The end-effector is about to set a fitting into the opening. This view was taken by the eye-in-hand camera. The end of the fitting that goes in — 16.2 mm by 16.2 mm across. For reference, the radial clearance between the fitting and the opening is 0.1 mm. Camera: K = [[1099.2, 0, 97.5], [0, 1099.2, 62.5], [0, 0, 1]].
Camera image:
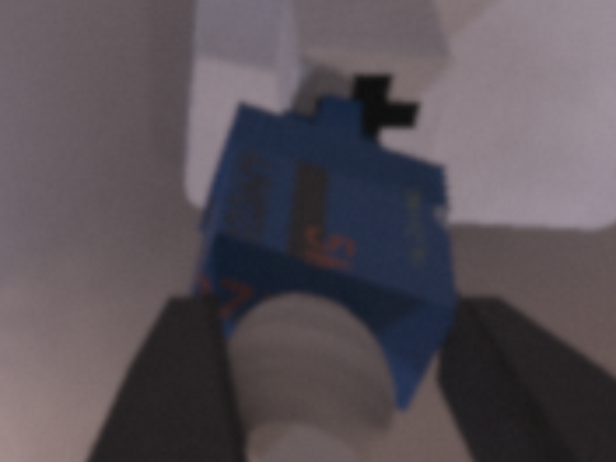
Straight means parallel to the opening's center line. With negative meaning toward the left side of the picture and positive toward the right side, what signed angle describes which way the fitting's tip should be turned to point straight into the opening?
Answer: -5°
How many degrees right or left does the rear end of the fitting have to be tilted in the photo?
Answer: 5° right.
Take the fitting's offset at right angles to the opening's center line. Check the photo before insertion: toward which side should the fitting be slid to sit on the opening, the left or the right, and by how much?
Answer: The right, 7 mm
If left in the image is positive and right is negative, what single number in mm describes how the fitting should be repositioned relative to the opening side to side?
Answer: -7 mm
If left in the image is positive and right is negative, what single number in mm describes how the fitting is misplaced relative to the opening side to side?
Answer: +7 mm
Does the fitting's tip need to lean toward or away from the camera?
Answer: It needs to lean toward the camera.
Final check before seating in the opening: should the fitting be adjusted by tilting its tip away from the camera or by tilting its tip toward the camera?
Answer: It should be adjusted by tilting its tip 14° toward the camera.
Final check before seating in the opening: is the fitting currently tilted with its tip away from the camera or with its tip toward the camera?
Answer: It is tilted with its tip 14° away from the camera.
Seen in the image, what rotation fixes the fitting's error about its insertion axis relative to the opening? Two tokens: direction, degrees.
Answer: anticlockwise 11
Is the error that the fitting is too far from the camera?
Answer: Yes
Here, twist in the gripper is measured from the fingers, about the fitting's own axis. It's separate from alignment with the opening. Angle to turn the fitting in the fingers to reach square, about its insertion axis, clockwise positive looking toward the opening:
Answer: -13°
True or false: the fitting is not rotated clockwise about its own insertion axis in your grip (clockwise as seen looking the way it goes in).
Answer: False
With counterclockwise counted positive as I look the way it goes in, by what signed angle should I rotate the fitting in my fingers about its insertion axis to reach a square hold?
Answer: 13°
